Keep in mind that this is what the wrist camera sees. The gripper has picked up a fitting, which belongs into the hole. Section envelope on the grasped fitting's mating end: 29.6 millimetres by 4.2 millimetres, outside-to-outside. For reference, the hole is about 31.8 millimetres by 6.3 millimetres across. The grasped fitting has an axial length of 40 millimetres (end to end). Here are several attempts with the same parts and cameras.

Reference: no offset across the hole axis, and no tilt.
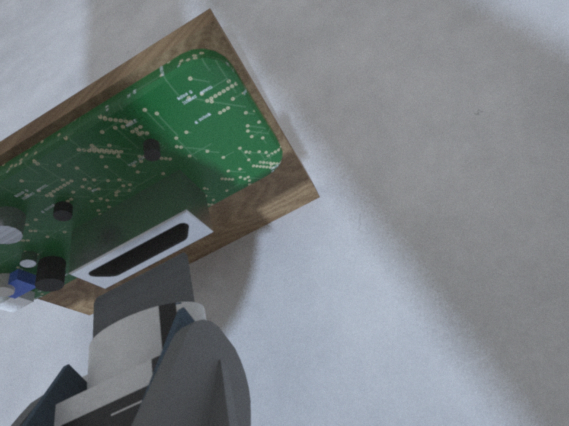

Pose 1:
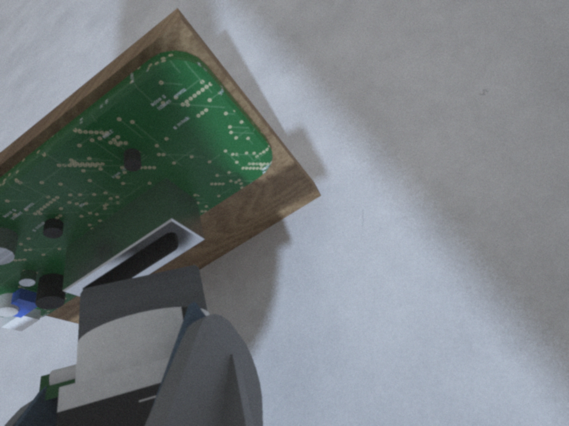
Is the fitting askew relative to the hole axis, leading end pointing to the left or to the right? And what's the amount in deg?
Left, 1°
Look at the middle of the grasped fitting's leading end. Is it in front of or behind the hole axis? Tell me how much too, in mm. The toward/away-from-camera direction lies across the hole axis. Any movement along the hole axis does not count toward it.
Behind, 0.2 mm

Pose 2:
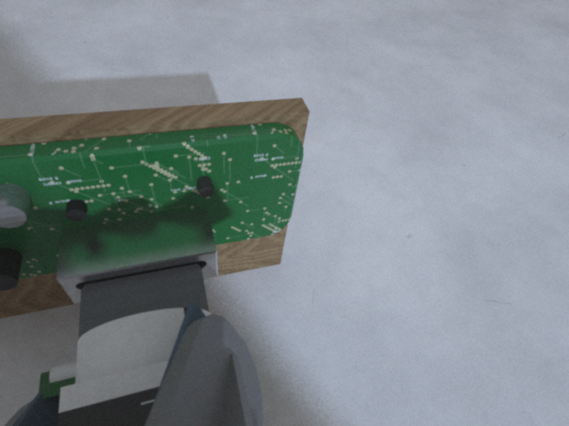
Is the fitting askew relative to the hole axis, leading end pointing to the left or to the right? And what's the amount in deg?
0°
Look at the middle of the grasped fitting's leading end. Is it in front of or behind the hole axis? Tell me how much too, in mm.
In front, 0.6 mm

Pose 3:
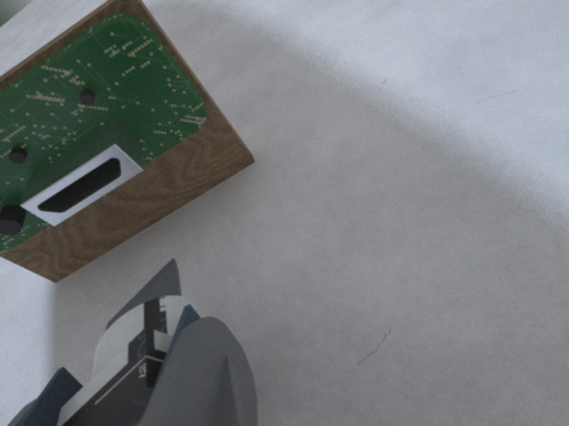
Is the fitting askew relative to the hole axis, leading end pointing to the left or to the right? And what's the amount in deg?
Right, 2°
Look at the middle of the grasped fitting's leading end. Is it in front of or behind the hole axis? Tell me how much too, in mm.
Behind, 3.2 mm

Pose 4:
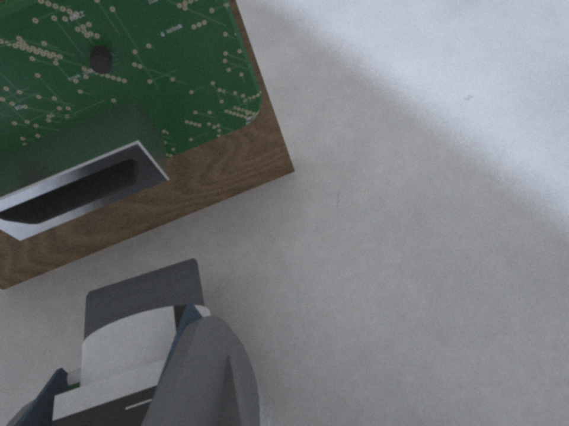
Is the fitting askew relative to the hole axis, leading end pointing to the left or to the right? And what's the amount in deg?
0°
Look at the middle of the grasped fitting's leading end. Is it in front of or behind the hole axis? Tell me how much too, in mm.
Behind, 22.5 mm

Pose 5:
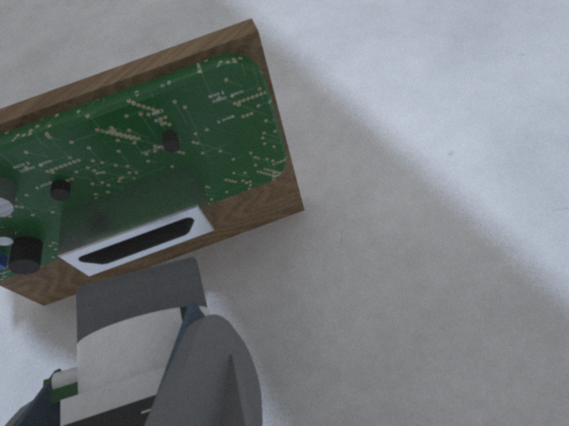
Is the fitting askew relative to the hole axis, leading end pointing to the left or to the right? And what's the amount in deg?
Left, 3°
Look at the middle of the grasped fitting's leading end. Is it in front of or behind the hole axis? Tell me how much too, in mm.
Behind, 0.3 mm

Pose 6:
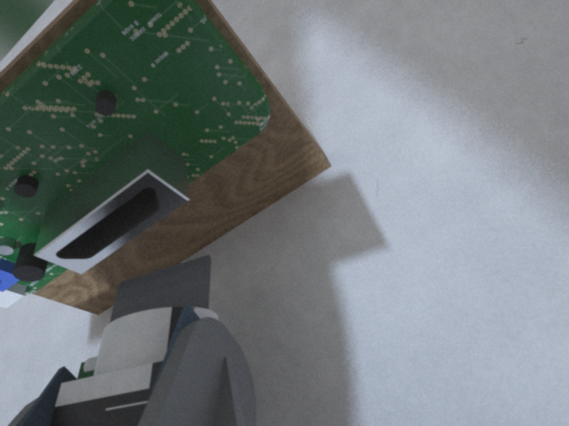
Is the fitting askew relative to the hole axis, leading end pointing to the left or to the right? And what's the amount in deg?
Right, 8°
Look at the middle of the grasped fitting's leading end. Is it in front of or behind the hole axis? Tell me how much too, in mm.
Behind, 10.9 mm
